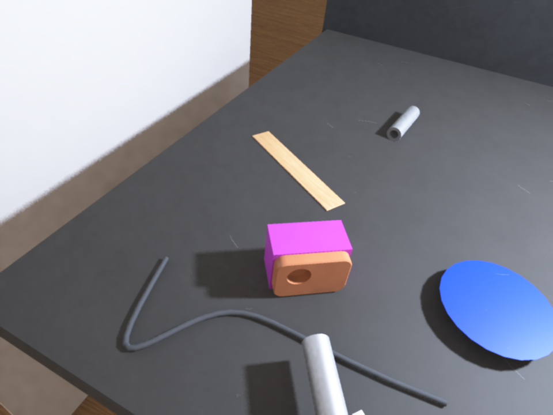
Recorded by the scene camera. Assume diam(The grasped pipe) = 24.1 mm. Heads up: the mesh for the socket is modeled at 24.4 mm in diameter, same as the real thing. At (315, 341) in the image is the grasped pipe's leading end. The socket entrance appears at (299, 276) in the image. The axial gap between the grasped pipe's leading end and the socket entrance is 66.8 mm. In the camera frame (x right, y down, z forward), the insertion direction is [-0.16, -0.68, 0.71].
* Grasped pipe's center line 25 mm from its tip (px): (321, 369)
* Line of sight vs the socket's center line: 55°
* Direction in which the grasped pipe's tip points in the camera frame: [-0.14, -0.69, 0.71]
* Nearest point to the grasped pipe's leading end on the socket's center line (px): (314, 339)
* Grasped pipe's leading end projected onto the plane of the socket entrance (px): (299, 278)
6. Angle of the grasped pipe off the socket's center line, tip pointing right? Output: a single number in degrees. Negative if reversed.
1
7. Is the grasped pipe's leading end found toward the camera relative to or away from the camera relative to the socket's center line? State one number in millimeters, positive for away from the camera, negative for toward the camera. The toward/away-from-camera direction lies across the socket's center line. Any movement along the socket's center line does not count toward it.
3
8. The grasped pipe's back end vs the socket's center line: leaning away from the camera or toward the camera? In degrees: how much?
0°
